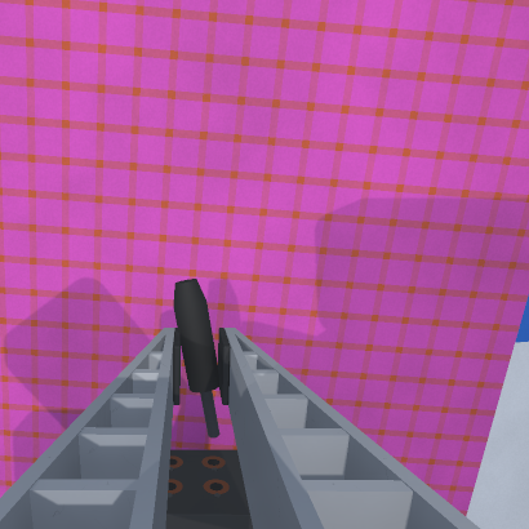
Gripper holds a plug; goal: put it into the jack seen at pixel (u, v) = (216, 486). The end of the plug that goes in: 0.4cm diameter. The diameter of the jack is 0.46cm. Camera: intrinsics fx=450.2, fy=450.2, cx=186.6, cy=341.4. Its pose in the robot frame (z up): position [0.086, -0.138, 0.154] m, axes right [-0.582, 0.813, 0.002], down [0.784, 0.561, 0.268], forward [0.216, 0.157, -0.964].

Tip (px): (214, 436)
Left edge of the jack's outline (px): (209, 486)
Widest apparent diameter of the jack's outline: 14 px
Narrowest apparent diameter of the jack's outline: 8 px
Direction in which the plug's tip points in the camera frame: [0.18, 0.95, 0.25]
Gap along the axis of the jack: 14.3 mm
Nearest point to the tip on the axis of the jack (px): (217, 447)
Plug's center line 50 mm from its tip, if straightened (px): (217, 286)
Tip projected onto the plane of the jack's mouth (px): (213, 474)
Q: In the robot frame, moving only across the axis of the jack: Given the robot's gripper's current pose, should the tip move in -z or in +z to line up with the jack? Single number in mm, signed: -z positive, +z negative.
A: -7.4
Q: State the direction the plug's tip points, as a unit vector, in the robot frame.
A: [0.70, 0.72, 0.01]
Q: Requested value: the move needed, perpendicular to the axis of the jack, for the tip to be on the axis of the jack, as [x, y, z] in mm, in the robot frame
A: [-0.3, 0.4, 7.4]
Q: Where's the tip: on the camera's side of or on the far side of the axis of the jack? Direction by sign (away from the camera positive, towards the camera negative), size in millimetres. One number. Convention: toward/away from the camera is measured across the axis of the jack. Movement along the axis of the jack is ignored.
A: 7.3
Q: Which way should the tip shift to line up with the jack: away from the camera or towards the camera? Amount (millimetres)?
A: Towards, 7.3 mm
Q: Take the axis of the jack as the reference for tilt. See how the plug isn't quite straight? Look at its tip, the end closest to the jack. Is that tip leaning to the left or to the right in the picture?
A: Right
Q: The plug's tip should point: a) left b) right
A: a
